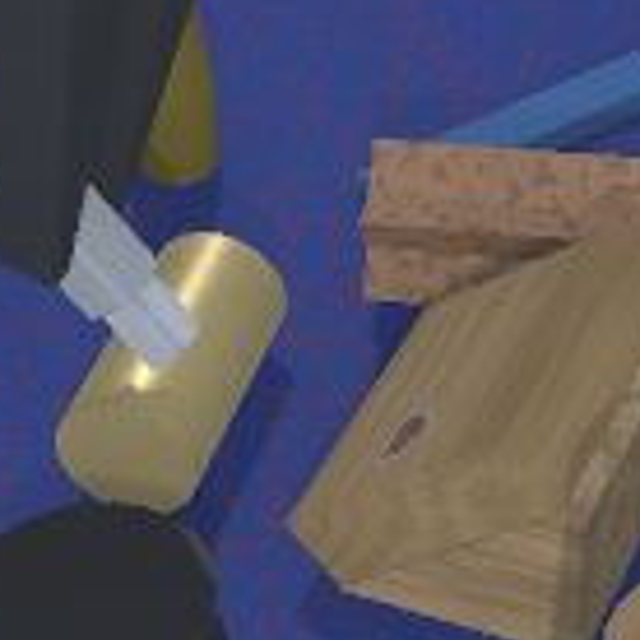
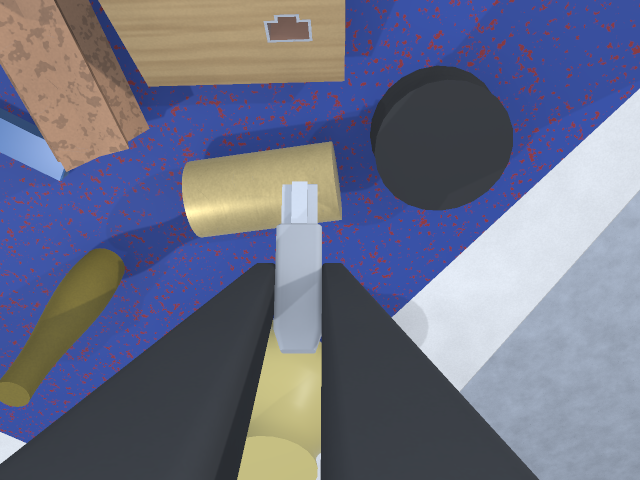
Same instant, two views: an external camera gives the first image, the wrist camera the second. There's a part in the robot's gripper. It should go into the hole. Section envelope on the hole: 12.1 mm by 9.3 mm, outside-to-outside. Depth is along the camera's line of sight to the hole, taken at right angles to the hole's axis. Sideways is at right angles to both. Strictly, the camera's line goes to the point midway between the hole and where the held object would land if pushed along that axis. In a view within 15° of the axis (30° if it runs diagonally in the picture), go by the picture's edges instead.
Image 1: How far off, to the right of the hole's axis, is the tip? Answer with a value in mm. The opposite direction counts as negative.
-22.1
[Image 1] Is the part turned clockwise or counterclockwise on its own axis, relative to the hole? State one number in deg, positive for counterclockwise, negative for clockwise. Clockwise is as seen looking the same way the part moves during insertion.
-2.2
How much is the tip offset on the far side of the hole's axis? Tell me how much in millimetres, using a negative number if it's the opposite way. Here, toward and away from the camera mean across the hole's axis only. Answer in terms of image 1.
22.8
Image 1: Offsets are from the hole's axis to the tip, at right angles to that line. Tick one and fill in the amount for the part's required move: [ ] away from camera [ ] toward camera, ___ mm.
Toward camera, 22.8 mm
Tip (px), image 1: [176, 348]
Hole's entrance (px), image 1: [404, 435]
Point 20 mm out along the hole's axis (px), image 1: [339, 360]
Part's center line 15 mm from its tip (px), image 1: [126, 292]
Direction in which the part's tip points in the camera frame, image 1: [0.59, 0.73, 0.35]
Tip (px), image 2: [300, 188]
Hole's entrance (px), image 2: [288, 31]
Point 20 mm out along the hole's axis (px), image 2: [287, 86]
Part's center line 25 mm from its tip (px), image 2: [299, 259]
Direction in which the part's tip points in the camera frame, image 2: [0.00, -0.94, 0.34]
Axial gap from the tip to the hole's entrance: 37.1 mm
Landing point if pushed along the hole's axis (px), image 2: [301, 95]
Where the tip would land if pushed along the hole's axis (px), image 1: [295, 480]
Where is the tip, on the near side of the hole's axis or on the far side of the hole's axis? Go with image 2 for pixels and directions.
Far side
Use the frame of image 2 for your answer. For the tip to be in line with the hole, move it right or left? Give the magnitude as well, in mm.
4.7 mm left
